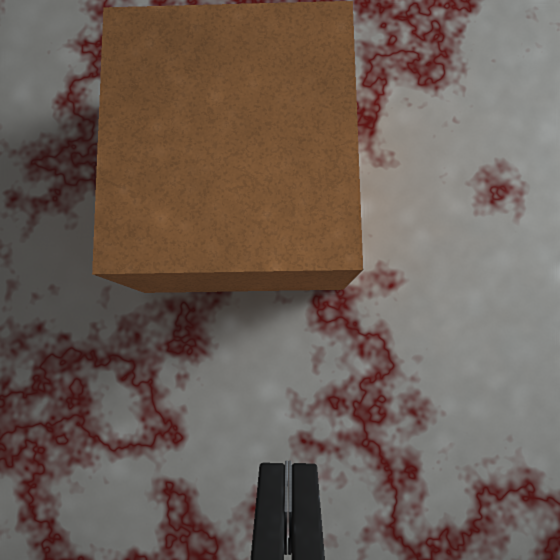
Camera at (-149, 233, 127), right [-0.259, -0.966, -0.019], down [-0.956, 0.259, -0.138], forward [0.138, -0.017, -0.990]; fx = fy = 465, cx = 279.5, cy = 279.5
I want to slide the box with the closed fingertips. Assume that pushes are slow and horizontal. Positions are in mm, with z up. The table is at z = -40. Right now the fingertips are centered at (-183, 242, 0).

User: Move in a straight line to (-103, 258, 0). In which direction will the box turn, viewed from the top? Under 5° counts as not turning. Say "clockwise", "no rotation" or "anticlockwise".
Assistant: clockwise

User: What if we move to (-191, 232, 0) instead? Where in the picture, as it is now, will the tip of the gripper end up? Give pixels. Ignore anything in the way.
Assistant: (333, 501)

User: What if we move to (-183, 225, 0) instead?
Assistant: (350, 463)
